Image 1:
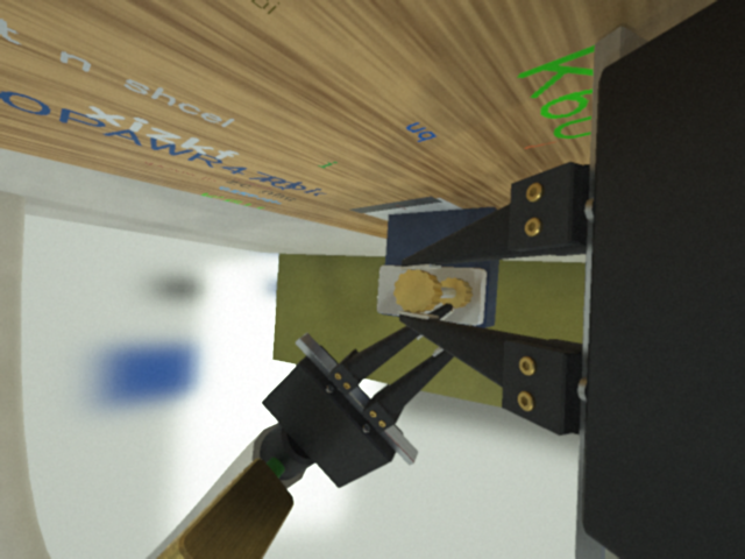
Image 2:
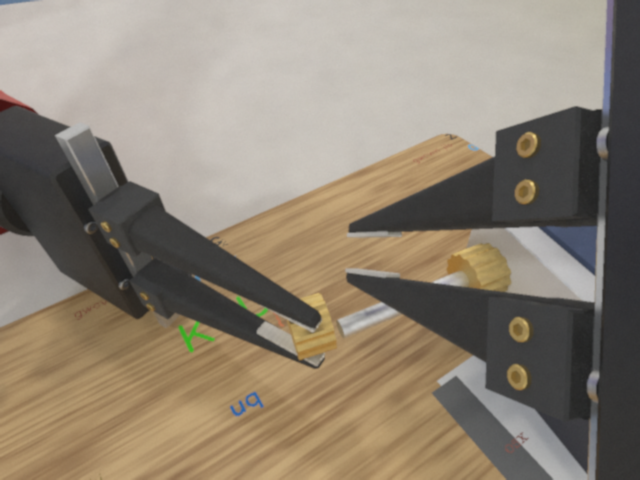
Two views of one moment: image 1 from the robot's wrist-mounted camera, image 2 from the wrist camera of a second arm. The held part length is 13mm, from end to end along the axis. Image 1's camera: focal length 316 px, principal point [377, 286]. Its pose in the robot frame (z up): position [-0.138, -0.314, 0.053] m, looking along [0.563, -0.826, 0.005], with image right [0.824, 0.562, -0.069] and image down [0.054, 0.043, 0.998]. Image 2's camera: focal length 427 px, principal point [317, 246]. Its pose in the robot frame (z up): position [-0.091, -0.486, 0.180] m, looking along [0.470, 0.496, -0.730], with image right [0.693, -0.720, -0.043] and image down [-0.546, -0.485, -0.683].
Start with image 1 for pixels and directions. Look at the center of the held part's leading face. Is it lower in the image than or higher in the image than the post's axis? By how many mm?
Lower, 0.1 mm

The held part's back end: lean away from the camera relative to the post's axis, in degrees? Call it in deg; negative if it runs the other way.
-6

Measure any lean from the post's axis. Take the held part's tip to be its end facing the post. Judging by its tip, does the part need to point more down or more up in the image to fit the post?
up

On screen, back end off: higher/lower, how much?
Higher, 2°

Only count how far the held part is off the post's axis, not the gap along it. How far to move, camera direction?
5.1 mm away from the camera.

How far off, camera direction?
5.1 mm too close to the camera.
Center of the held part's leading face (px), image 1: [423, 291]
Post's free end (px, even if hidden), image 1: [415, 291]
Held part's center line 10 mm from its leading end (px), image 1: [415, 290]
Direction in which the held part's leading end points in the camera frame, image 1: [0.46, 0.06, 0.89]
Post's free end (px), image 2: [340, 329]
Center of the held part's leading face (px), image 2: [327, 320]
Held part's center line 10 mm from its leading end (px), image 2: [299, 329]
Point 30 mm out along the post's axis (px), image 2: [256, 363]
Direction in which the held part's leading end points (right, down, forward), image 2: [0.95, -0.27, 0.16]
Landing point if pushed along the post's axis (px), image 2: [333, 317]
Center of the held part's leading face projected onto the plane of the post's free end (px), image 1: [425, 291]
